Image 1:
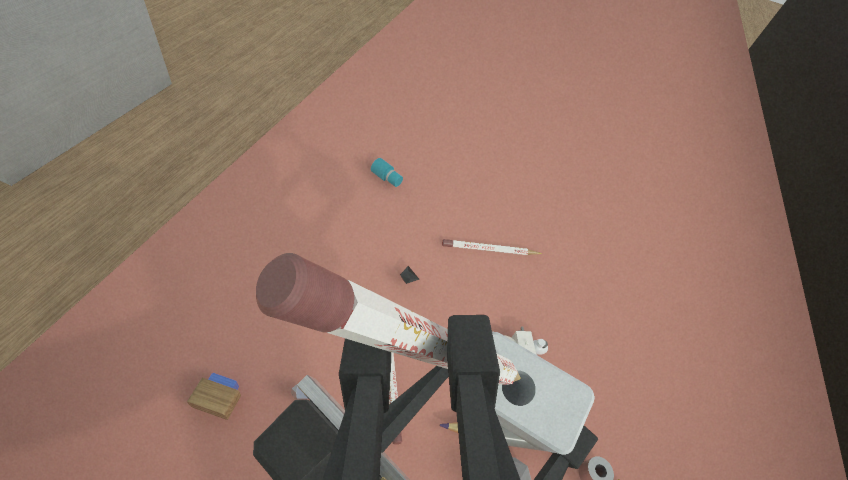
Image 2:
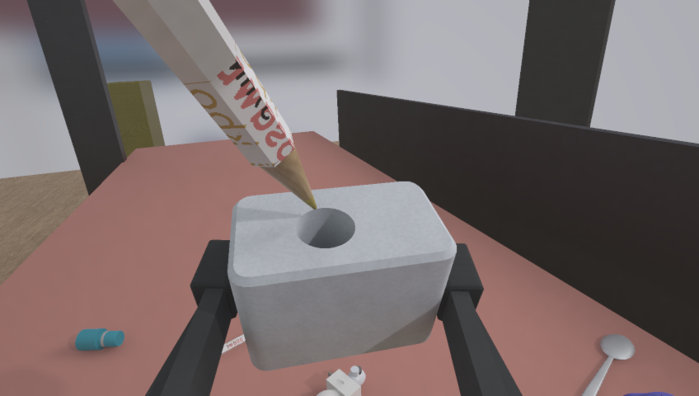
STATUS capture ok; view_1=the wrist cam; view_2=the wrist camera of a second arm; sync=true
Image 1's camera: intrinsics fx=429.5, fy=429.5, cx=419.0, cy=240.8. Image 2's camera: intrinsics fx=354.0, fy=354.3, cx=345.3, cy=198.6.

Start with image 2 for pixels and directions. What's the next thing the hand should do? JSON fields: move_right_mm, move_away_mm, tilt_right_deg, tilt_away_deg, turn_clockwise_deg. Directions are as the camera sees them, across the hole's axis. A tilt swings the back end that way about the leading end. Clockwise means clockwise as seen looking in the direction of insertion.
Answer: {"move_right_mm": 2.1, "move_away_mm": -2.4, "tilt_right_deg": 21, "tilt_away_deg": 17, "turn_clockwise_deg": 0}
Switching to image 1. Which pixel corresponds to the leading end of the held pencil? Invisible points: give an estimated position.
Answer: (519, 378)
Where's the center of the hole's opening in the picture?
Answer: (518, 387)
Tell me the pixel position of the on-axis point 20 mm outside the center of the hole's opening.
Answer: (531, 383)
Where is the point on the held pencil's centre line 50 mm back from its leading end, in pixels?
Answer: (473, 359)
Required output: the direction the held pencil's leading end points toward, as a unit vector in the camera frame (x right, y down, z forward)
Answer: [0.44, 0.36, 0.82]
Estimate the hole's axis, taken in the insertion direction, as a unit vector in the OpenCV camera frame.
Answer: [0.00, 0.39, 0.92]
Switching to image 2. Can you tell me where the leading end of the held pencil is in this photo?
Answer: (315, 207)
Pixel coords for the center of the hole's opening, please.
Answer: (325, 226)
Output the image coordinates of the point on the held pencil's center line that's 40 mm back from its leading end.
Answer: (191, 37)
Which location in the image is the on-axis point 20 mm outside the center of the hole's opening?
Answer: (324, 142)
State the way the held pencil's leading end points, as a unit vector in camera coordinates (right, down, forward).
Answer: [0.31, 0.54, 0.79]
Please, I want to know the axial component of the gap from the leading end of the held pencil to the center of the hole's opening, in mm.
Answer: 3 mm
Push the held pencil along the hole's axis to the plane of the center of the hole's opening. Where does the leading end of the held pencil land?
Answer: (315, 219)
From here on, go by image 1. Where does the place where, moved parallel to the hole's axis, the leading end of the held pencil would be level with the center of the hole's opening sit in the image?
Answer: (517, 378)
